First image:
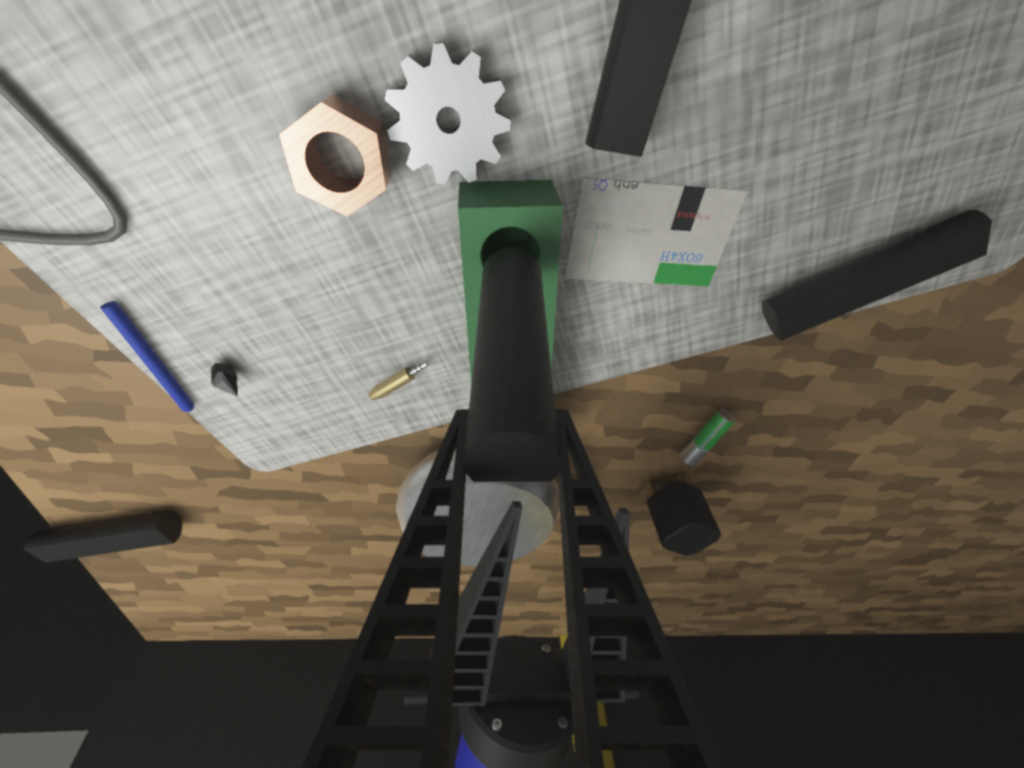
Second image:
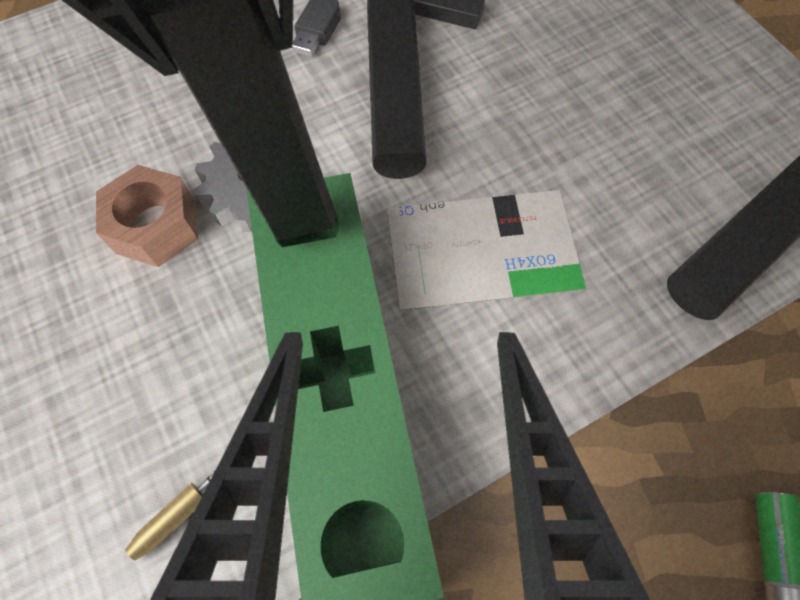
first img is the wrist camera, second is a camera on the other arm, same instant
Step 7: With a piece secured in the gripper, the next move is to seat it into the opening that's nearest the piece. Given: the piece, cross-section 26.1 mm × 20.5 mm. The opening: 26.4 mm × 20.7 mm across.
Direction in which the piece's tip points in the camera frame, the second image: [0.07, 0.37, 0.92]
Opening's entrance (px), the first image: (510, 255)
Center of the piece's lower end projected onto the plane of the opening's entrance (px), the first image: (510, 263)
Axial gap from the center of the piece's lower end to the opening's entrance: 0.0120 m
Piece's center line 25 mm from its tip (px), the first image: (511, 305)
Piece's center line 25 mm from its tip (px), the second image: (286, 182)
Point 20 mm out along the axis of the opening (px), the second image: (298, 199)
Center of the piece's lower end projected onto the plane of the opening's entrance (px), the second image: (307, 233)

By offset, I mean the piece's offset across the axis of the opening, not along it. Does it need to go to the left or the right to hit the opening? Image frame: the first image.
right

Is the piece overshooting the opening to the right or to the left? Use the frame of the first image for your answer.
left
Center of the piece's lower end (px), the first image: (511, 275)
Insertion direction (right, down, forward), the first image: [-0.07, -0.65, 0.76]
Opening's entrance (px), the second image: (306, 225)

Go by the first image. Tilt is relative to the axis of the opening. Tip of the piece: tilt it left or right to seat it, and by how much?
Left by 4.1°

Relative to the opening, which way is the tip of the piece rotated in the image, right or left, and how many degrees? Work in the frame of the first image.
Right, 4.1 degrees
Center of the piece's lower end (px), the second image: (302, 218)
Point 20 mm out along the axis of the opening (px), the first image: (513, 276)

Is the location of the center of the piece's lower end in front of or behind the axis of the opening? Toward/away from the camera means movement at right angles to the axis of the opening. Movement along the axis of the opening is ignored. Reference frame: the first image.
Behind
